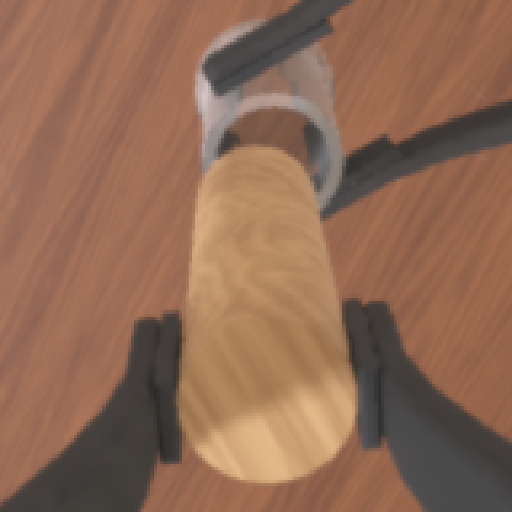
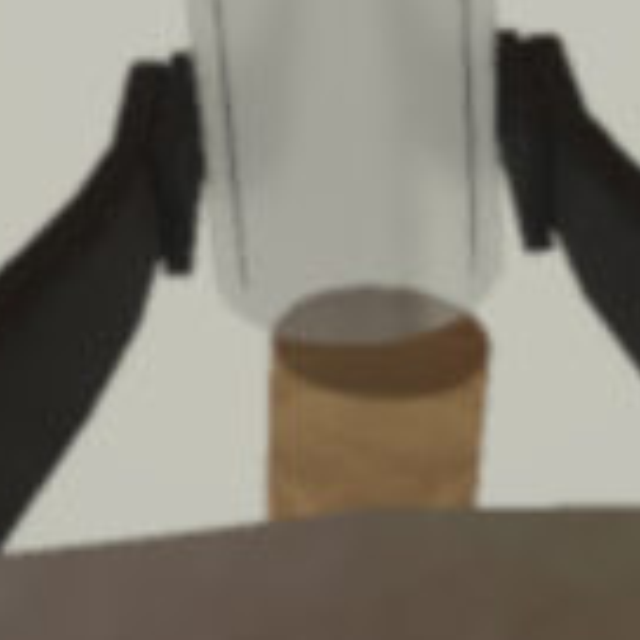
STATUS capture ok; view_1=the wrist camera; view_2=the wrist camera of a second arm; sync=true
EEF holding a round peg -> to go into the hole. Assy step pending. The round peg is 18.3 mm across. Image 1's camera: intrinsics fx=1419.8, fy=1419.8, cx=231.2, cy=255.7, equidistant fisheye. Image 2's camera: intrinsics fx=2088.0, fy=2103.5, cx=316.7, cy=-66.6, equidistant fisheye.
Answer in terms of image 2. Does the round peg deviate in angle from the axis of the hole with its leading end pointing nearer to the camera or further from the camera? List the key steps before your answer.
Leading end at (381, 340)
10 mm back along its center line: (375, 440)
If it were straight, that would be at (386, 437)
The difference has a component of 3.0 px nearer to the camera
At about 7.03 px/mm, that's 3.0 / 7.03 = 0.4 mm
Its tail end leans asin(0.4 / 10) = 2° that way, so its leading end points further from the camera
So: further
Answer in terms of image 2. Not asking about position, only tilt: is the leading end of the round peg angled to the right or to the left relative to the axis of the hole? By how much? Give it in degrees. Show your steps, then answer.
Leading end at (381, 340)
10 mm back along its center line: (375, 440)
If it were straight, that would be at (386, 437)
The difference has a component of 12.0 px to the left
At about 11.76 px/mm, that's 12.0 / 11.76 = 1.0 mm
Its tail end leans asin(1.0 / 10) = 6° that way, so its leading end points to the right
So: 6 deg right
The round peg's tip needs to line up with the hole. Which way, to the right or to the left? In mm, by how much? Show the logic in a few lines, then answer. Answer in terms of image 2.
Leading end at (381, 340), hole at (358, 262)
Gap along the axis ≈ 10.3 mm
Pushed straight in, it lands at (374, 233)
Its miss has a component of 17.7 px to the right
Scale that way ≈ 12.6 px/mm
Offset = 17.7 / 12.6 = 1.4 mm
So: 1.4 mm left
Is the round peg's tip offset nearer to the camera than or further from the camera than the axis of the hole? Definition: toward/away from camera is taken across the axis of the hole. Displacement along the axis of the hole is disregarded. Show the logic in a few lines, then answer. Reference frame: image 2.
Image 2: leading end at (381, 340), hole at (358, 262)
Image 1: leading end at (256, 203), hole at (273, 161)
Let g be the gap along the axis, d the offset away from image 2's camera, and s the offset to the right in image 2
s ≈ 1.4 mm
In image 2 it looks 6.6 mm out along the axis: 0.85 g - 0.53 d = 6.6
In image 1 it looks -3.3 mm across the axis (right is positive): -0.92 d + 0.38 s = -3.3
Solving: g = 10.4 mm, d = 4.2 mm
So: further
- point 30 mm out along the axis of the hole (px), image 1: (281, 231)
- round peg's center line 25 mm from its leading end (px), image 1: (258, 249)
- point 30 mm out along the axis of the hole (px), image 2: (377, 556)
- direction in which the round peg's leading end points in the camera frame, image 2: [0.04, -0.94, -0.35]
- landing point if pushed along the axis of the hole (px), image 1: (254, 180)
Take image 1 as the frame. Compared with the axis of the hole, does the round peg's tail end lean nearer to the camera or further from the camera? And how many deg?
6 deg nearer
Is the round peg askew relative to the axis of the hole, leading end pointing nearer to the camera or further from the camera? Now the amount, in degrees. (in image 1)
6 deg further
